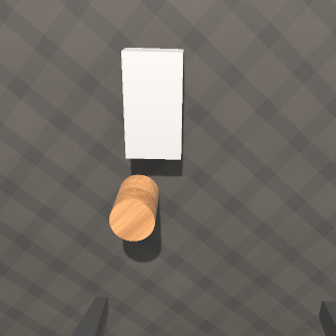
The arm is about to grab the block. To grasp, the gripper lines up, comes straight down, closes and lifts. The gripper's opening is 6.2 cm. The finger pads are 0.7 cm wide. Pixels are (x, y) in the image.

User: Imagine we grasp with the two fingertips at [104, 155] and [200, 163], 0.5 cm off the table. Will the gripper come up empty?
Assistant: Yes
